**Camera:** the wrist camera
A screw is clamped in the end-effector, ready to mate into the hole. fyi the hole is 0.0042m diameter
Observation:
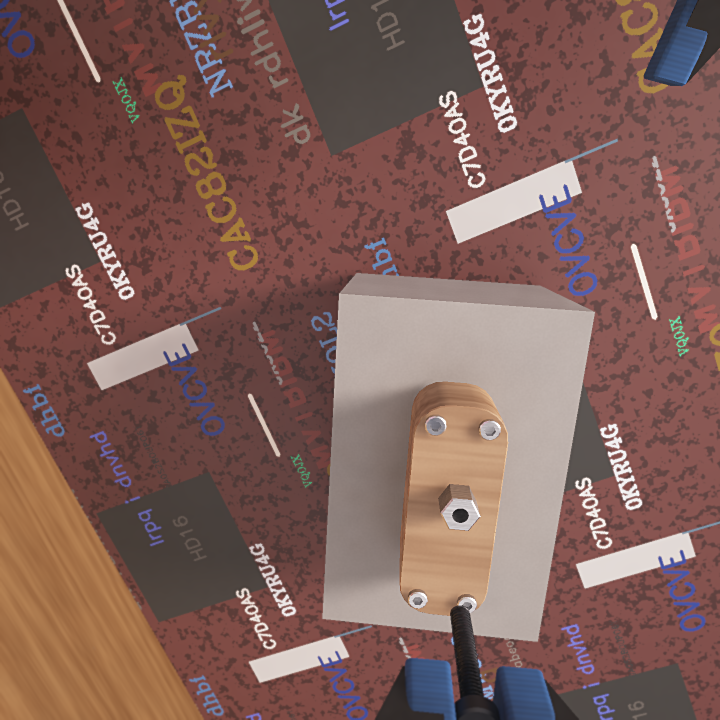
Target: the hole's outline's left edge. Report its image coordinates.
x=452, y=516
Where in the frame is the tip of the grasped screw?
x=459, y=613
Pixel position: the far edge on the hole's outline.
x=461, y=522
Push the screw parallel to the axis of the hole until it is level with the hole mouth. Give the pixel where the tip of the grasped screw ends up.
x=446, y=520
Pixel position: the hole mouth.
x=460, y=515
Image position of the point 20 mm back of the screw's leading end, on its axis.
x=472, y=699
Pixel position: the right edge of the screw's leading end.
x=469, y=612
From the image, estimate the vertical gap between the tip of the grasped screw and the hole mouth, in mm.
34.2 mm
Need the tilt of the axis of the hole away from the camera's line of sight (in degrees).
31°
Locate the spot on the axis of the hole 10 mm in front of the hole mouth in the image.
x=464, y=537
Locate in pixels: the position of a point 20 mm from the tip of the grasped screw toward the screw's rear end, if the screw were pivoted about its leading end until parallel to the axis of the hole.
x=472, y=699
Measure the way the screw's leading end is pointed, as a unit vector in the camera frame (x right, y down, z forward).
[0.08, -0.25, 0.97]
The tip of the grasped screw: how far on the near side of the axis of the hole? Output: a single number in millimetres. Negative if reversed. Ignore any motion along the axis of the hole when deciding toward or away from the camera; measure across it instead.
-0.9
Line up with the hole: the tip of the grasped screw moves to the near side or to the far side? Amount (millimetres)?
near side, 0.9 mm
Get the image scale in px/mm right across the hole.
3.9
